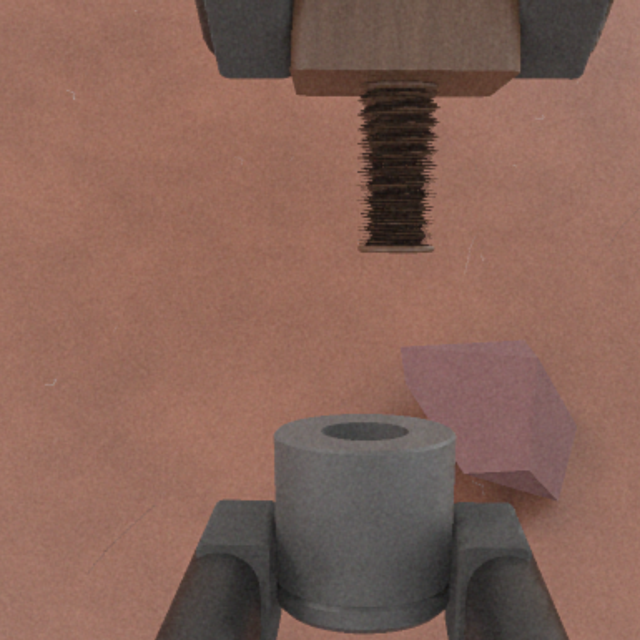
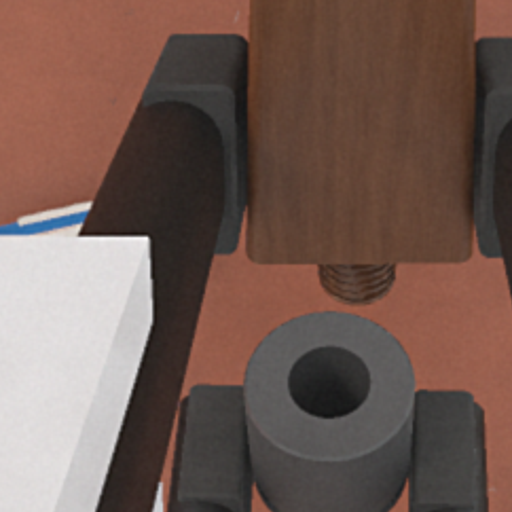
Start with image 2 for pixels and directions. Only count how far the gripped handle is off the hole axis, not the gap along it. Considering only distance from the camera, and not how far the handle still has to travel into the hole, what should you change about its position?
Move it closer to the camera
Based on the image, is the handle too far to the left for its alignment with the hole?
No
